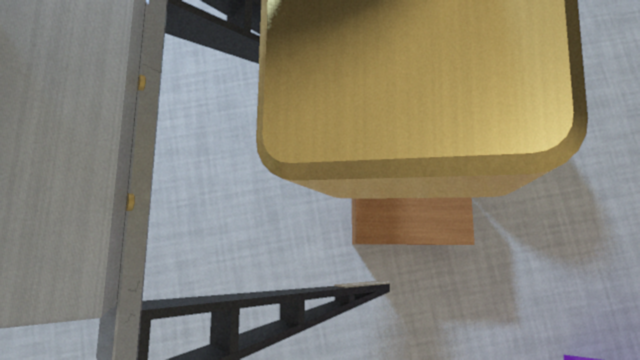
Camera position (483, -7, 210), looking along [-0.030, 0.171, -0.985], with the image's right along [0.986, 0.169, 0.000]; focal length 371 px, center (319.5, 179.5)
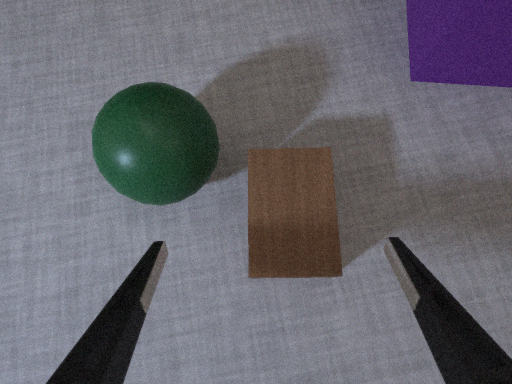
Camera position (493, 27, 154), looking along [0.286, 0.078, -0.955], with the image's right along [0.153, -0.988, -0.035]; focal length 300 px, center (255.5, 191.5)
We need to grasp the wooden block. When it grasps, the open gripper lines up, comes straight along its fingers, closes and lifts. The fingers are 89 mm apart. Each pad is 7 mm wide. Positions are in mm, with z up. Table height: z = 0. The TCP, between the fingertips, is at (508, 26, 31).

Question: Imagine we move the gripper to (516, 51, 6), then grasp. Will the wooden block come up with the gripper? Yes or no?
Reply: No

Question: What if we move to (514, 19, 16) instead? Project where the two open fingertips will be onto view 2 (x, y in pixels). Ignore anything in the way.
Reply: (195, 240) and (389, 237)

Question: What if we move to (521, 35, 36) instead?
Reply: (149, 211) and (369, 206)
